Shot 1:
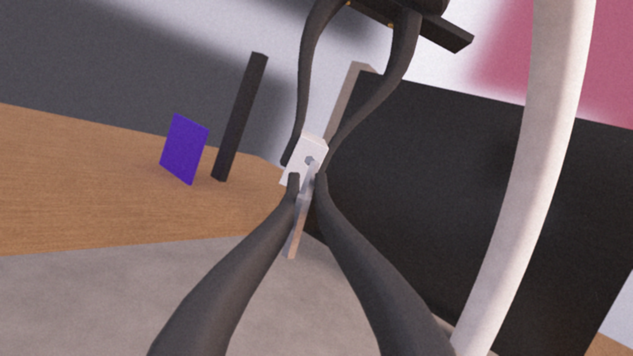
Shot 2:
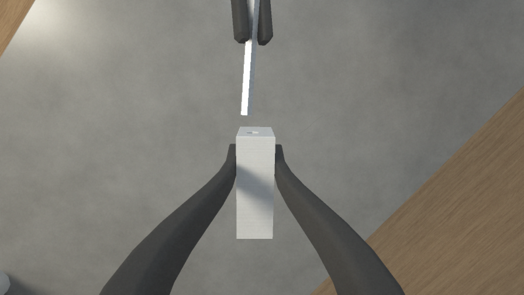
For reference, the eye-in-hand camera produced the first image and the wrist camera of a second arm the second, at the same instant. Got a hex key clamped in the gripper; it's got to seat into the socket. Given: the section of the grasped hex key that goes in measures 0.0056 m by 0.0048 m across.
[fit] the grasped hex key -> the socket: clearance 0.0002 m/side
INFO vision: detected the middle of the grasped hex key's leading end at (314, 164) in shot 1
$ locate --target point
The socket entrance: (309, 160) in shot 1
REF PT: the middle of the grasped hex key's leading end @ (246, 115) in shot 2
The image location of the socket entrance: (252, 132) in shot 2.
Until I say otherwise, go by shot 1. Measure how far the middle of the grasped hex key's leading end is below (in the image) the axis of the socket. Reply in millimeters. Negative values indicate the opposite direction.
1

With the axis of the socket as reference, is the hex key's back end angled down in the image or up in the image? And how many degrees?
3.2° down

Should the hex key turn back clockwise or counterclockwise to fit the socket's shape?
clockwise

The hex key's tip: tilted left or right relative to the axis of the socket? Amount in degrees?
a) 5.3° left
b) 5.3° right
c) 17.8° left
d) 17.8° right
b

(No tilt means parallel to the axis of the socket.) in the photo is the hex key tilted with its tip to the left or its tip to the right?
right
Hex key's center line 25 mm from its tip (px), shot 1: (310, 177)
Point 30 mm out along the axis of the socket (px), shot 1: (309, 172)
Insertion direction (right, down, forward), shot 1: [-0.02, -0.22, 0.97]
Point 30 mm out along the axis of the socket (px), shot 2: (252, 65)
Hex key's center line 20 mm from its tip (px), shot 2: (248, 70)
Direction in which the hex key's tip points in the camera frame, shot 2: [-0.07, 0.99, 0.13]
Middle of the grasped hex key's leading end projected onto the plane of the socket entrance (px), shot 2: (245, 132)
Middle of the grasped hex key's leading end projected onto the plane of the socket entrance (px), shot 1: (314, 162)
